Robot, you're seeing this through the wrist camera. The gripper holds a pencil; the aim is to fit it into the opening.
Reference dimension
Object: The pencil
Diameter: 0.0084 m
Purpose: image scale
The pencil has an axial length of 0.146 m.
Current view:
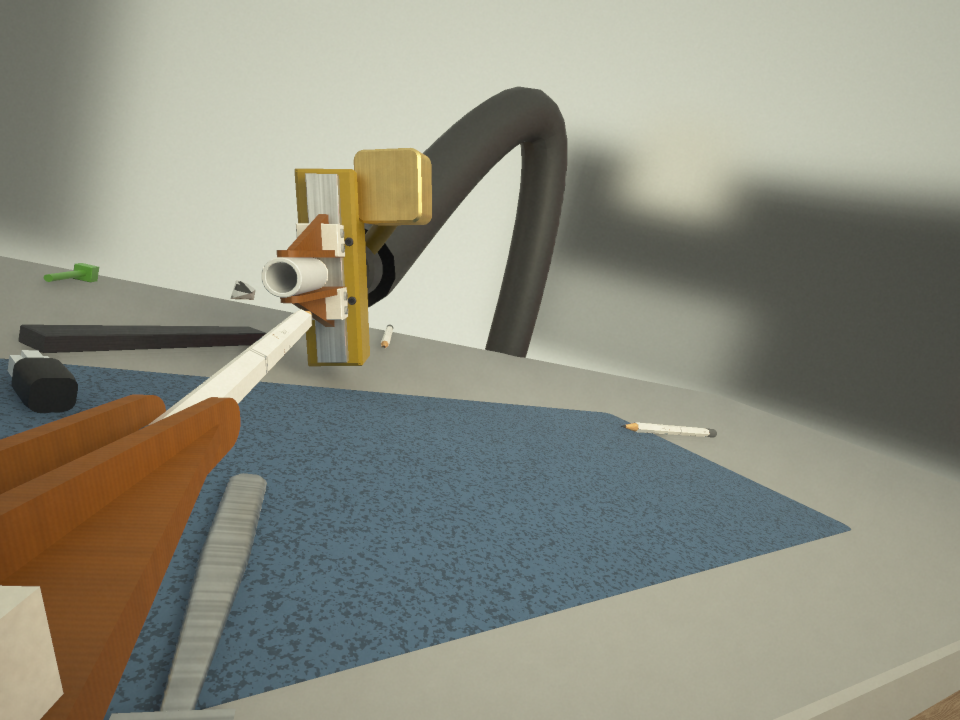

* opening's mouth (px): (281, 277)
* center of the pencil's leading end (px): (310, 312)
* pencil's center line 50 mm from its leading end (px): (281, 337)
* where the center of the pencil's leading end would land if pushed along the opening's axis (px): (311, 311)
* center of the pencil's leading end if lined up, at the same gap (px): (279, 277)
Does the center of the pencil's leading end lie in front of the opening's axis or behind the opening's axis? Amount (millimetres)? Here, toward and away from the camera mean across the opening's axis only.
in front, 7.4 mm
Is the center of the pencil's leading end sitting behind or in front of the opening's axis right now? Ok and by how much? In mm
in front, 7.4 mm
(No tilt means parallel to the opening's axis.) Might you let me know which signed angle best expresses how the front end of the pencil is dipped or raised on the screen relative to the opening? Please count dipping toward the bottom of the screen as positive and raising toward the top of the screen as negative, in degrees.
-4°
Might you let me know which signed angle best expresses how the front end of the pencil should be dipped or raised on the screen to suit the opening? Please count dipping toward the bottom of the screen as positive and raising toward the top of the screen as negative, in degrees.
+4°
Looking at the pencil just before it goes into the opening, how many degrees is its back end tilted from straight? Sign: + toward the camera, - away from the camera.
+4°
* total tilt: 6 degrees
